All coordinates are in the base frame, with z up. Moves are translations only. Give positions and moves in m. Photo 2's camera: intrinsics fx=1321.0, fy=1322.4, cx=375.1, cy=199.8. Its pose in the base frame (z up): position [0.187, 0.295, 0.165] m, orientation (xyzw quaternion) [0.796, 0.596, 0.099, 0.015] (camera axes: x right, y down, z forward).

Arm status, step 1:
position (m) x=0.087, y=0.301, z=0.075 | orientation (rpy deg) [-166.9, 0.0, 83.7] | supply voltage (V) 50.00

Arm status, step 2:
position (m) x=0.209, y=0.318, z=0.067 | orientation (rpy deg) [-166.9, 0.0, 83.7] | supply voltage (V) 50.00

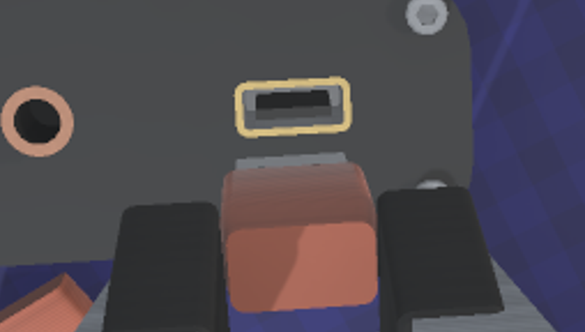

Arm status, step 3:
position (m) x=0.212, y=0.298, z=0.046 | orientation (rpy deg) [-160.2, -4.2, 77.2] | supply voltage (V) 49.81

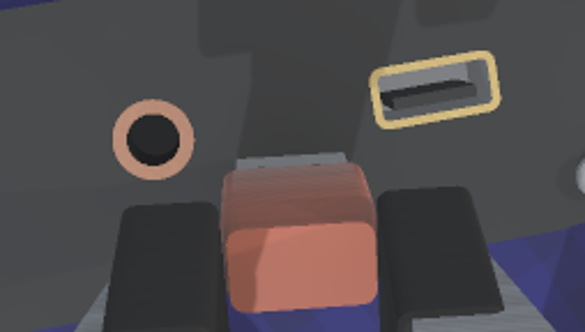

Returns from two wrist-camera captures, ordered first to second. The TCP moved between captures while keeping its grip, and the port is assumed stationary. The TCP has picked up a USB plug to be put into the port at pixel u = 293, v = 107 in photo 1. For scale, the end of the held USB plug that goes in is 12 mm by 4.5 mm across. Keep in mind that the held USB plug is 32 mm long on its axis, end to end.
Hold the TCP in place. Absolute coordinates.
x=0.212, y=0.298, z=0.046
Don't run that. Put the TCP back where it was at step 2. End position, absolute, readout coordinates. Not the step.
x=0.209, y=0.318, z=0.067
